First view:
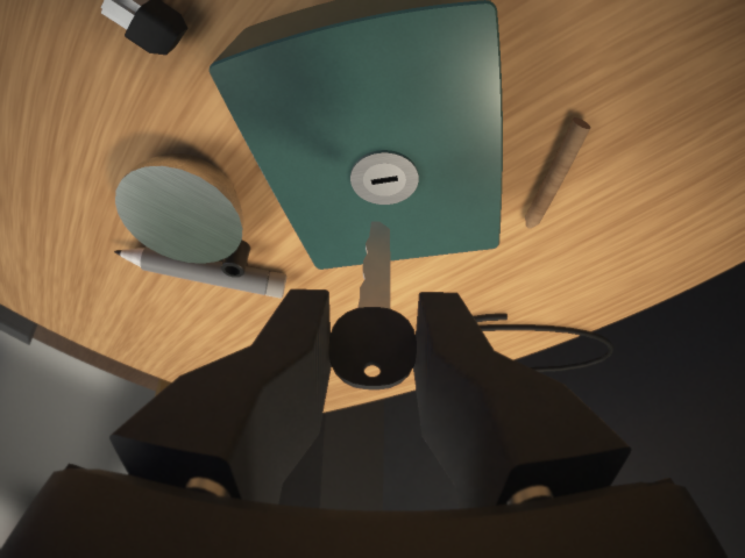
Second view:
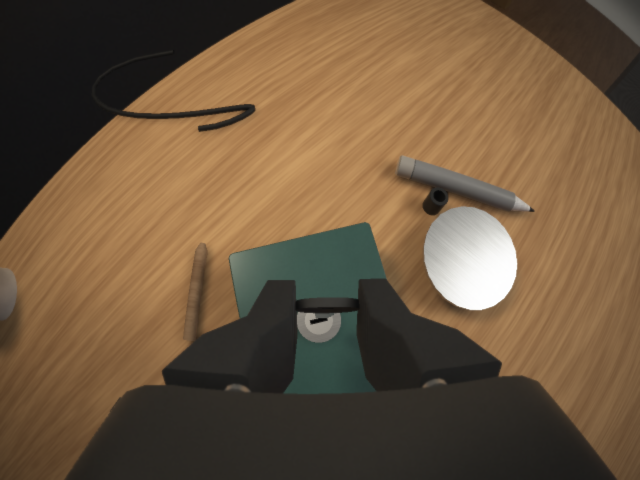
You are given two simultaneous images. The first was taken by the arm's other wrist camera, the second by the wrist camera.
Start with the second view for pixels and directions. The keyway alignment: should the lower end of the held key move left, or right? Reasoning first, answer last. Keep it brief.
Tip at (324, 316), keyway at (318, 320)
Gap along the axis ≈ 20.2 mm
Pushed straight in, it lands at (324, 319)
Its miss has a component of 5.4 px right
Scale that way ≈ 1.91 px/mm
Offset = 5.4 / 1.91 = 2.8 mm
Answer: left

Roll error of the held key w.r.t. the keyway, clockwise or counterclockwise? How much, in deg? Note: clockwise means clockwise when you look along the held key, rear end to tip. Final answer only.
clockwise, 13 degrees

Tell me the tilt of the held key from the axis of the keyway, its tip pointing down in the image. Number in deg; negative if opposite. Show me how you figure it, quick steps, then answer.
Tip at (324, 316)
50 mm back along its center line: (328, 303)
If it were straight, that would be at (328, 303)
The difference has a component of 0.0 px down in the image
At about 3.16 px/mm, that's 0.0 / 3.16 = 0.0 mm
Its rear end leans asin(0.0 / 50) = 0° that way
Answer: 0

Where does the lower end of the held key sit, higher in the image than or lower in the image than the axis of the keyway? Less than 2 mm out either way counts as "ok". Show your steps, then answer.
Tip at (324, 316), keyway at (318, 320)
Gap along the axis ≈ 20.2 mm
Pushed straight in, it lands at (324, 319)
Its miss has a component of 1.3 px up in the image
Scale that way ≈ 1.88 px/mm
Offset = 1.3 / 1.88 = 0.7 mm
Answer: ok
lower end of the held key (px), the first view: (375, 223)
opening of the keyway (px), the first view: (384, 180)
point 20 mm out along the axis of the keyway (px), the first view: (384, 221)
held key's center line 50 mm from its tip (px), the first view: (372, 379)
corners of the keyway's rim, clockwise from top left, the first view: (370, 179), (397, 175), (398, 180), (372, 184)
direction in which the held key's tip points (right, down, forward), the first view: [0.03, -0.82, 0.58]
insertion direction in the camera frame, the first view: [0.03, -0.82, 0.58]
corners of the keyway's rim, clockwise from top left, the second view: (309, 320), (326, 316), (328, 320), (310, 324)
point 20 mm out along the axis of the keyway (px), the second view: (318, 317)
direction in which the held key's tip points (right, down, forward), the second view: [0.01, 0.32, 0.95]
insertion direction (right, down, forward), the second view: [0.01, 0.32, 0.95]
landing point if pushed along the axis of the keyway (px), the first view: (376, 181)
